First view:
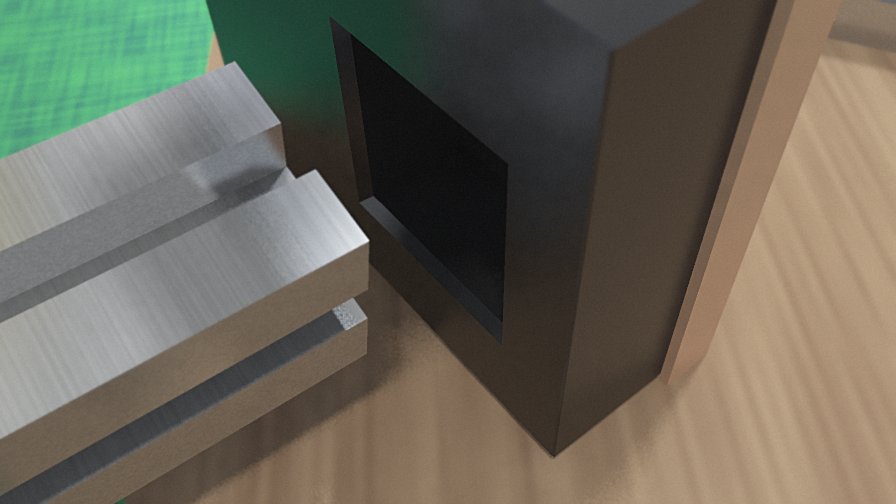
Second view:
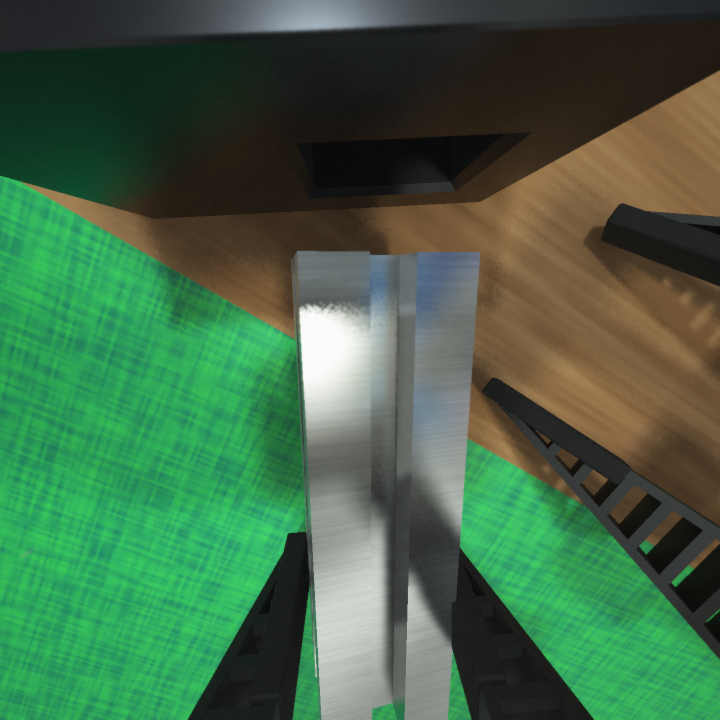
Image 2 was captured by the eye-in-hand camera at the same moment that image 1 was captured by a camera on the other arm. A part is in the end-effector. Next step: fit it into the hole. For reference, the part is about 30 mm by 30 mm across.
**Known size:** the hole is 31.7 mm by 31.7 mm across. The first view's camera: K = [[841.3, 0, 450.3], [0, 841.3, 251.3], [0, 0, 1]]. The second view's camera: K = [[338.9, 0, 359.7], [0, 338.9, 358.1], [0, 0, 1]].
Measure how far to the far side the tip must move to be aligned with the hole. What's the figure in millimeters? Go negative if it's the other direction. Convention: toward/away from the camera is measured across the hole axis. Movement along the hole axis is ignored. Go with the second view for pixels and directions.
0.8
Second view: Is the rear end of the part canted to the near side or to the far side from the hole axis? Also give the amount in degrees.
near side, 0.7 degrees
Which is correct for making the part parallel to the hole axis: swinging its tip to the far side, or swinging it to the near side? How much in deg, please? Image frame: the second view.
near side, 0.7 degrees
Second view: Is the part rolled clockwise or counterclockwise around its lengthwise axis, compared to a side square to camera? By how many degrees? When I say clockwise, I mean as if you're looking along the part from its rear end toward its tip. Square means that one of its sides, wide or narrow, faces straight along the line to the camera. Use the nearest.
clockwise, 14.6 degrees
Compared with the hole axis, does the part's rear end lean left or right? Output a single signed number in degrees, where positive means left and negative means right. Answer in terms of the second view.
2.4
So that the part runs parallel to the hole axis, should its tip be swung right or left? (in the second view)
left
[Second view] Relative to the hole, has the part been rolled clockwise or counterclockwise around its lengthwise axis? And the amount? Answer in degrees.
clockwise, 11.2 degrees
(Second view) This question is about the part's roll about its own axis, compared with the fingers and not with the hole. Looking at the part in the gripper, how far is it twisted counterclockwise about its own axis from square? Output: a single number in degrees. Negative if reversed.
-11.2
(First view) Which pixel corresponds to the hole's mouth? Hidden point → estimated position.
(418, 187)
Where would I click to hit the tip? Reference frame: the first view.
(305, 217)
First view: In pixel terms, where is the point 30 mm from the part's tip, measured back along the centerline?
(80, 331)
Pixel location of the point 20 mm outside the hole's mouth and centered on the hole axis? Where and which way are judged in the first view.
(290, 261)
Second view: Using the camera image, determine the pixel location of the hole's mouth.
(391, 174)
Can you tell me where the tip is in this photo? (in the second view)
(370, 257)
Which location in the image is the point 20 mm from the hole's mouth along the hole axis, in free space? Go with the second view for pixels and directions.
(394, 282)
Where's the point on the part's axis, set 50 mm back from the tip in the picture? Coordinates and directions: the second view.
(370, 480)
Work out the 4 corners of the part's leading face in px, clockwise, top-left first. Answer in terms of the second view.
(296, 251), (480, 252), (413, 260), (290, 260)
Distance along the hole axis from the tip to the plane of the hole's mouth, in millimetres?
14.8 mm
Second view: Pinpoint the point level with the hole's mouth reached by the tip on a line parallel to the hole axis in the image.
(366, 174)
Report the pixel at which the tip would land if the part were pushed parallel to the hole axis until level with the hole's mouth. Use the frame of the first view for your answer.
(397, 165)
